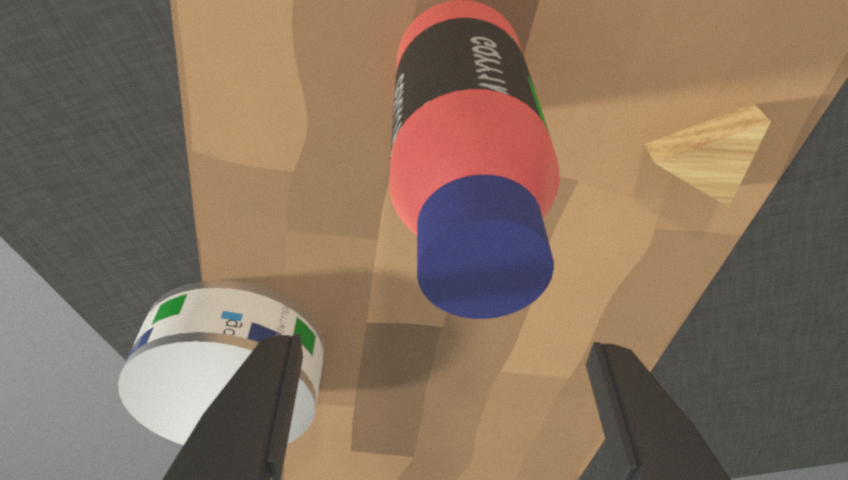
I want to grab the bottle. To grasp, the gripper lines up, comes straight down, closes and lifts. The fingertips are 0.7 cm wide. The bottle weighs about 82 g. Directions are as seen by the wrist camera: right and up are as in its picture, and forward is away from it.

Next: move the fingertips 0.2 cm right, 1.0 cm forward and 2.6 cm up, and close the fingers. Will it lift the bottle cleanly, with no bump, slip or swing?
Yes
